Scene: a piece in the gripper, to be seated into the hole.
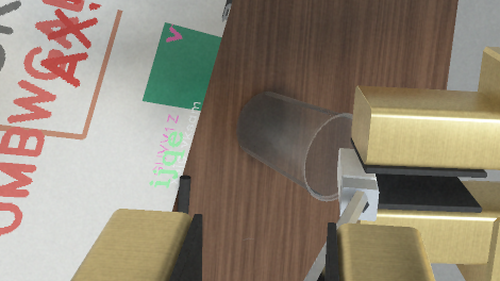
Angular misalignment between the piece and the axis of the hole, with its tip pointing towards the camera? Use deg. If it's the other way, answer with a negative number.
-4
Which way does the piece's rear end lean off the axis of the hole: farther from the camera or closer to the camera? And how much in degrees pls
4 degrees closer
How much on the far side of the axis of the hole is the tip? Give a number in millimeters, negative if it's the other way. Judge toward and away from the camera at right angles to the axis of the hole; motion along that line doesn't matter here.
-1.8
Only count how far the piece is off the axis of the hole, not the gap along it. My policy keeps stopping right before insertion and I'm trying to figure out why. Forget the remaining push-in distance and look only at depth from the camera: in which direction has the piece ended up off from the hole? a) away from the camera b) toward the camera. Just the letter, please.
b
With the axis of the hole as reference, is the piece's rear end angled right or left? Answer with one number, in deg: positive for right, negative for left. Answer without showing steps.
-16
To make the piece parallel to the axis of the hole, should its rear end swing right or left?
Right
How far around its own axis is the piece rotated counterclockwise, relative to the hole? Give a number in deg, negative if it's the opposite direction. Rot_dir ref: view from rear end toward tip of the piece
2
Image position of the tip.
(360, 197)
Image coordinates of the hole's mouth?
(359, 204)
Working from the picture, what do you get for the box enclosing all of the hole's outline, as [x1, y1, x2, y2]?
[350, 195, 368, 212]
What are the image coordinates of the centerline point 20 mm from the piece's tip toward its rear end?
(336, 241)
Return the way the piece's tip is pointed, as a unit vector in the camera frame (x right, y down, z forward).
[0.34, -0.17, 0.92]
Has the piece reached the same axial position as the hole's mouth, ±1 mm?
Yes
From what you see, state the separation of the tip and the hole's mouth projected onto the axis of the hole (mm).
0.6
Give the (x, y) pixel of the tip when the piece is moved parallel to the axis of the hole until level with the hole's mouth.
(360, 196)
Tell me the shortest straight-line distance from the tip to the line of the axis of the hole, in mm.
1.8
